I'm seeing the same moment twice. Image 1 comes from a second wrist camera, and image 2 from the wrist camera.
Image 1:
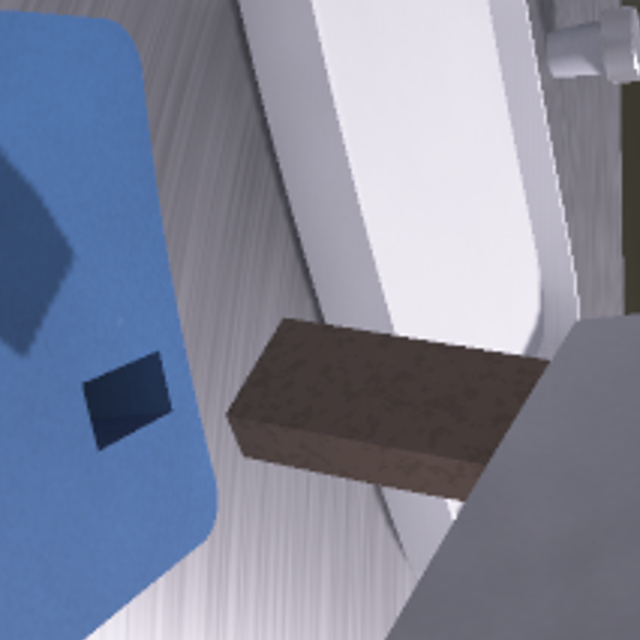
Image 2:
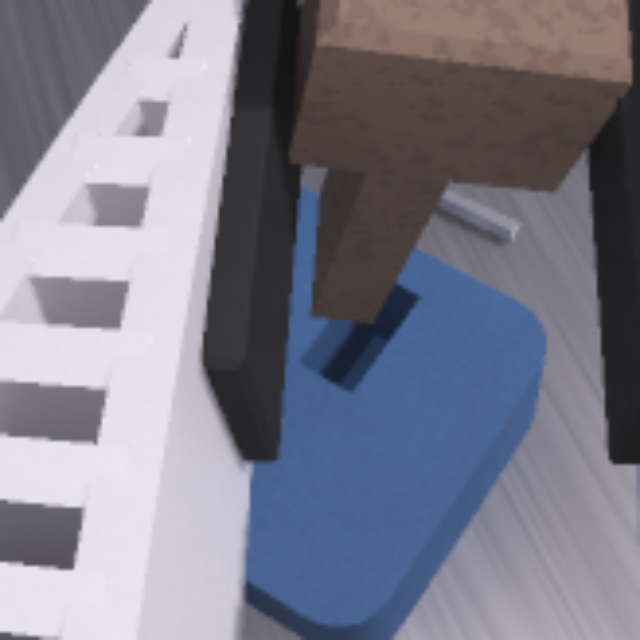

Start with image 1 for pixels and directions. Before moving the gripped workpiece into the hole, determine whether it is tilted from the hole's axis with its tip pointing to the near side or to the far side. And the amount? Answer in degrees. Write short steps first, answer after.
If it were straight, the gripped workpiece would be seen about 58° from end-on
It's seen about 62° from end-on
Its tail end leans 62 - 58 = 4° to the far side, so its tip points to the near side
=> 4° to the near side

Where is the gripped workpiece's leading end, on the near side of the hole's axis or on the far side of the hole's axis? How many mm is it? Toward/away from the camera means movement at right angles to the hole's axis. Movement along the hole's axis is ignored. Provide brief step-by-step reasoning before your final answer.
Image 1: tip at (261, 385), hole at (129, 398)
Image 2: tip at (345, 258), hole at (360, 329)
Let g be the gap along the axis, d the offset away from image 1's camera, and s the offset downward in image 1
s ≈ 0.1 mm
In image 1 it looks 13.4 mm out along the axis: 0.77 g + 0.64 d = 13.4
In image 2 it looks -0.5 mm across the axis (right is positive): 0.79 d + 0.61 s = -0.5
Solving: g = 18.0 mm, d = -0.7 mm
=> 0.7 mm to the near side

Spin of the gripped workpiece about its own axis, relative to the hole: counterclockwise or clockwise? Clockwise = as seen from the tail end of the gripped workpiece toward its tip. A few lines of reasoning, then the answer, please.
Across its tip, its midline runs from (232, 436) to (288, 338)
Matched to the hole, that would run from (227, 404) to (291, 368)
So it's rolled about 31° counterclockwise
=> counterclockwise
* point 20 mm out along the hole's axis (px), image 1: (280, 381)
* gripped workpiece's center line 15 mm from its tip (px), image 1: (398, 410)
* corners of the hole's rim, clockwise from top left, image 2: (368, 267), (421, 296), (351, 394), (297, 362)
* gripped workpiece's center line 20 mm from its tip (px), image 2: (378, 178)
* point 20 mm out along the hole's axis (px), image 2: (348, 243)
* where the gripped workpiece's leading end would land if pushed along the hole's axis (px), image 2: (356, 334)
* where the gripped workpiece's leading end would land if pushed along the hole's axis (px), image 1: (125, 400)
